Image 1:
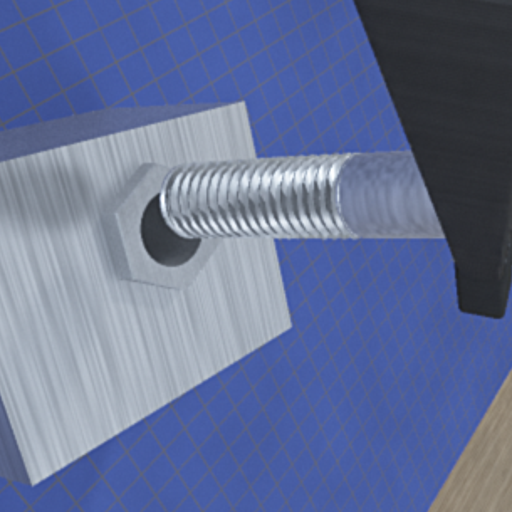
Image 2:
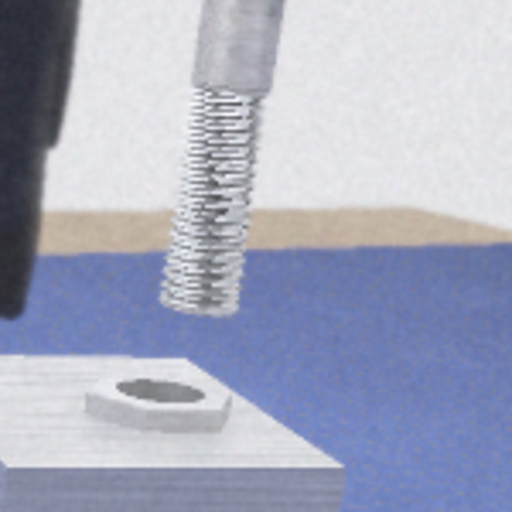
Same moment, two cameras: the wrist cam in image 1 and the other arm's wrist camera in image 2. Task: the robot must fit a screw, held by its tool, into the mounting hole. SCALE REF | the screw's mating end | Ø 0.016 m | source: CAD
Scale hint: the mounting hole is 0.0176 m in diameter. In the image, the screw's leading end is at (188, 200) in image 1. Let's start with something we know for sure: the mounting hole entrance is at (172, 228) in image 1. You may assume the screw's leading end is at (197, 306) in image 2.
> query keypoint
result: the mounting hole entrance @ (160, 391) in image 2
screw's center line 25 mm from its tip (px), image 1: (282, 198)
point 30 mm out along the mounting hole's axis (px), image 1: (273, 233)
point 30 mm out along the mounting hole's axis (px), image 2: (176, 239)
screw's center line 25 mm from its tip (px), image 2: (216, 182)
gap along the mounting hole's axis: 15.4 mm
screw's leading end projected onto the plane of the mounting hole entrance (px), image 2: (189, 382)
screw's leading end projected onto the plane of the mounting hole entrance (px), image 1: (137, 199)

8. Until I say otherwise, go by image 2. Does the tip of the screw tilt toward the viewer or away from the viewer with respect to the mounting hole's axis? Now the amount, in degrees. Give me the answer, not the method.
2 deg away

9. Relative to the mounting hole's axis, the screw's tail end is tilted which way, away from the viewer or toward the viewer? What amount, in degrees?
2 deg toward

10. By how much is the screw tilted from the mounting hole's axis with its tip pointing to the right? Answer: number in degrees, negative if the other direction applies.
-2

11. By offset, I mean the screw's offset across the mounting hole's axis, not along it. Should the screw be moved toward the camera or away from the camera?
toward the camera

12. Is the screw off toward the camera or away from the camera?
away from the camera

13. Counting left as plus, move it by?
5.5 mm

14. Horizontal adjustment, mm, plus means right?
-5.5 mm

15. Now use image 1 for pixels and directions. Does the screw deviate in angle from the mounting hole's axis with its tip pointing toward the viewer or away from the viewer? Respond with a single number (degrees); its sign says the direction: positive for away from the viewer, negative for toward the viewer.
-2

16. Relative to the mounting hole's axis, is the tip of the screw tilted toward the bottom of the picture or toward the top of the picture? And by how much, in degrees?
2 deg down

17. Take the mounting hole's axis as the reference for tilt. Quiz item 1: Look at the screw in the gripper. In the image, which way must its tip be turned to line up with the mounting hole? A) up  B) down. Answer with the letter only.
A
